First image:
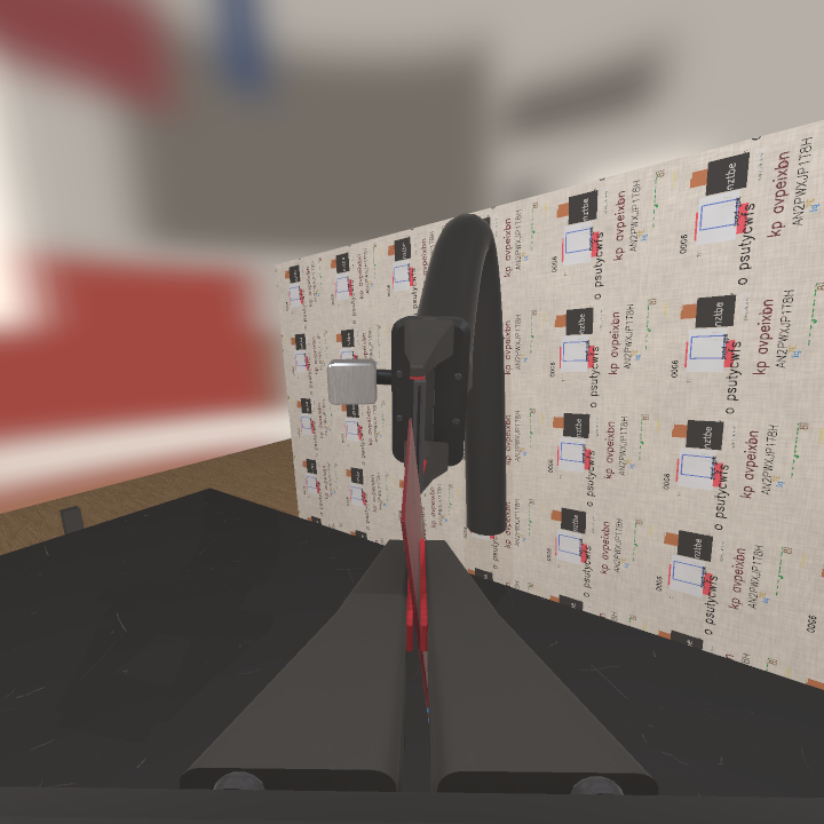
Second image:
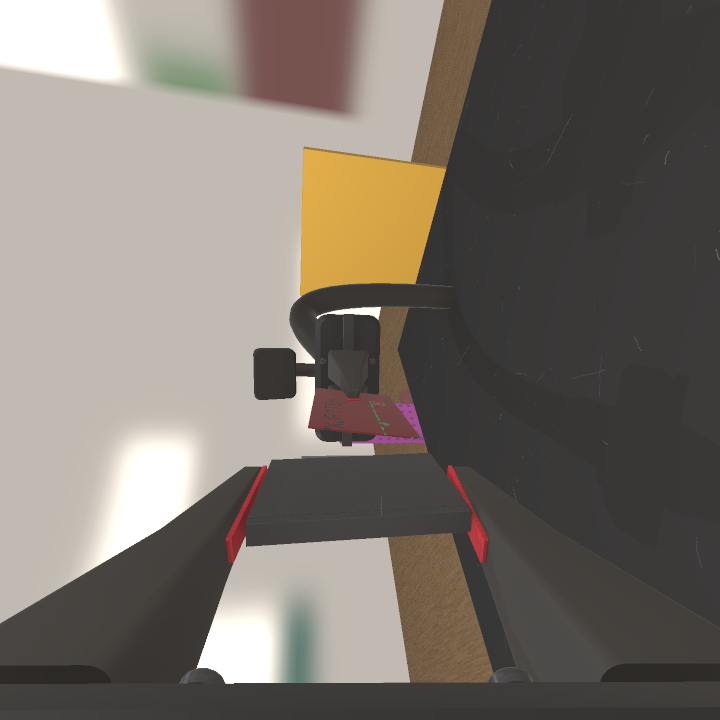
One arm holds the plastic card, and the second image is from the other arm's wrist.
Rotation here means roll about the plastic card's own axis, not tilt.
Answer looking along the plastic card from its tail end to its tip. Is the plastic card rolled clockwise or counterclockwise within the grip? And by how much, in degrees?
Counterclockwise, 6.6°
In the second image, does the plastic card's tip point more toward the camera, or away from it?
Toward
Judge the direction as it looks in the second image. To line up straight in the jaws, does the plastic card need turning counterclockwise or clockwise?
Counterclockwise
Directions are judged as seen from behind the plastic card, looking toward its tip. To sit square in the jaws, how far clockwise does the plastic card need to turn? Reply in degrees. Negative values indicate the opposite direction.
6.6
